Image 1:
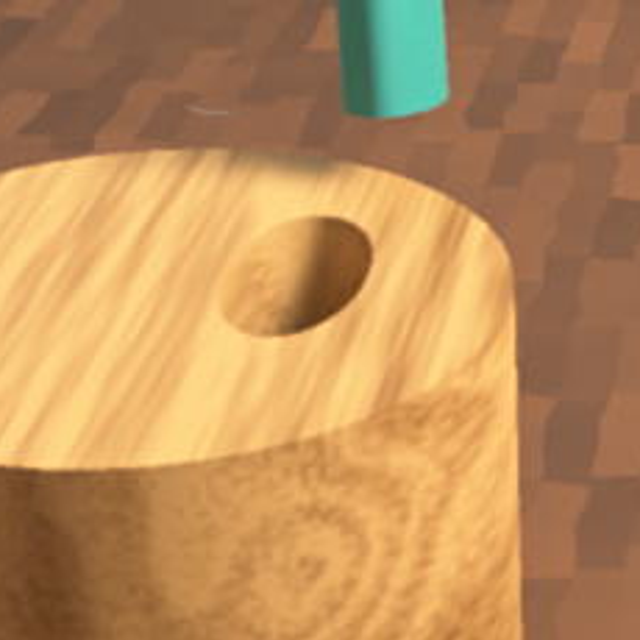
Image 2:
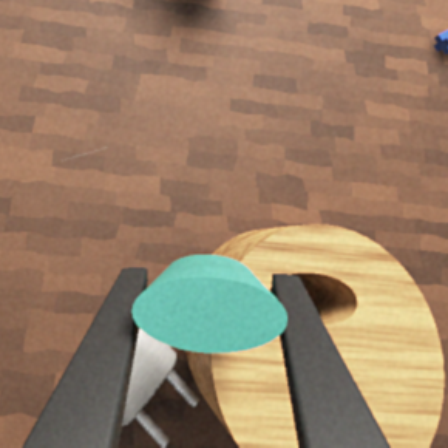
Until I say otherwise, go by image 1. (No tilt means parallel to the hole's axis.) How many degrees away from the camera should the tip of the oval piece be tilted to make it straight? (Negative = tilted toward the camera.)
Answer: 13°
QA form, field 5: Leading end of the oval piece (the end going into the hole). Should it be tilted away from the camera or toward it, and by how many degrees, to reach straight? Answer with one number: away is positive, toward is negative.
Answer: 13°
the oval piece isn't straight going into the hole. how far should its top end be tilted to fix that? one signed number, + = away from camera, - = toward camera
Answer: -13°
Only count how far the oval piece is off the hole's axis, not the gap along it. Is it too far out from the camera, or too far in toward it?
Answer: Too far out from the camera, 40.8 mm.
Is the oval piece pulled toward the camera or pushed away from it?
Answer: pushed
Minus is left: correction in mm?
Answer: -14.3 mm
